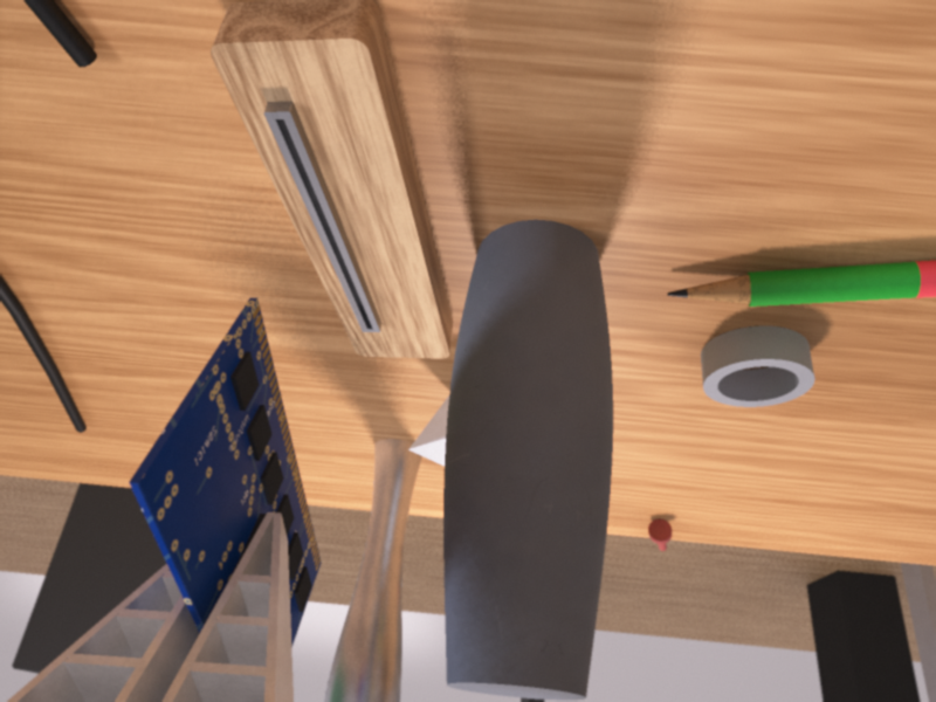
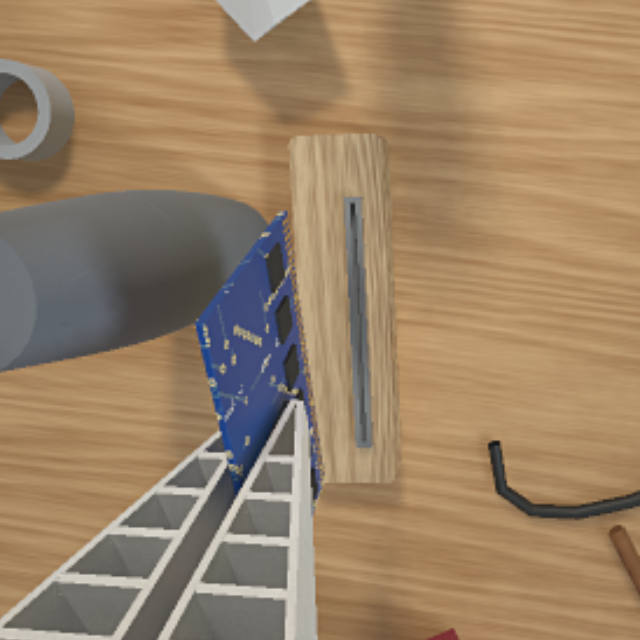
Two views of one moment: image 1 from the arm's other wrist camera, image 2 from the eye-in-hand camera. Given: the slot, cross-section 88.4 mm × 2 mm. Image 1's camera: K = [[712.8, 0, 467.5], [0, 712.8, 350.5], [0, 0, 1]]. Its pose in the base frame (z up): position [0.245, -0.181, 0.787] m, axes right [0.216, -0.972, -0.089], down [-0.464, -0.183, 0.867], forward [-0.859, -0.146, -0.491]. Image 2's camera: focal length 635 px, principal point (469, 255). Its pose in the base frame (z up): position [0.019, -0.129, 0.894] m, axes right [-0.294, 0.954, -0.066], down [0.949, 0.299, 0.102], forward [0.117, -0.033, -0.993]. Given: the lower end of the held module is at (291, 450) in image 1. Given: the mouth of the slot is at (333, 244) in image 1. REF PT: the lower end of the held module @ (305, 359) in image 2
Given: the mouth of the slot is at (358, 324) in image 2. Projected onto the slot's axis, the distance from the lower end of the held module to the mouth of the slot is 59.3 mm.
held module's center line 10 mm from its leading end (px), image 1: (277, 482)
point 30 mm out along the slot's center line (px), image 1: (312, 338)
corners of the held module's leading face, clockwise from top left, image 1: (252, 305), (260, 306), (320, 557), (314, 556)
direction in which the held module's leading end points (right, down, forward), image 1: [0.13, -0.62, 0.77]
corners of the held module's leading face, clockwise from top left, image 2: (281, 218), (288, 218), (324, 472), (319, 472)
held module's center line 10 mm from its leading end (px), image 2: (294, 383)
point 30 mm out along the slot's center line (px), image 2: (335, 344)
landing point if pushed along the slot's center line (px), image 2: (357, 316)
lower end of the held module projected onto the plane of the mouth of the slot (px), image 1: (336, 251)

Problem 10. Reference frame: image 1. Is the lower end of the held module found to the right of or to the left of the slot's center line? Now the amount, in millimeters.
1.2 mm right

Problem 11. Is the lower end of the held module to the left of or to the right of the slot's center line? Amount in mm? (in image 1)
1.2 mm right

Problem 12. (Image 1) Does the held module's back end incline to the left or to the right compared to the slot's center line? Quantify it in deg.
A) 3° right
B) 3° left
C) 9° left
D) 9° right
C

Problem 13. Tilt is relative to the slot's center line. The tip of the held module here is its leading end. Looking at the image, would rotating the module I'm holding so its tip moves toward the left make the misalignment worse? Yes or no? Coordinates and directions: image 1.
No

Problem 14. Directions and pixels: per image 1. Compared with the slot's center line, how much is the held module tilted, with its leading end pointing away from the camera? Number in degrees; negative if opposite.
20

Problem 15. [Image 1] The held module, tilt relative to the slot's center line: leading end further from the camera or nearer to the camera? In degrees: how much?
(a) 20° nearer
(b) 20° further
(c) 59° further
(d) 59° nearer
b

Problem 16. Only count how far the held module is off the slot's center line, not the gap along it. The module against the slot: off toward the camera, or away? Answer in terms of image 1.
away

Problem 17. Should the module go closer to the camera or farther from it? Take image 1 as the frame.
Closer

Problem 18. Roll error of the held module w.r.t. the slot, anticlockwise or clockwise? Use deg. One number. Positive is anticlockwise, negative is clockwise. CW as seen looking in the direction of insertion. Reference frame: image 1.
-3

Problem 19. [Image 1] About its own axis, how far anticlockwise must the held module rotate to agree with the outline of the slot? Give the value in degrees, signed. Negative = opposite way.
3

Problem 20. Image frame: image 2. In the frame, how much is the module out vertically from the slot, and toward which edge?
3.1 mm, toward the top edge

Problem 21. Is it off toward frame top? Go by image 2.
Yes
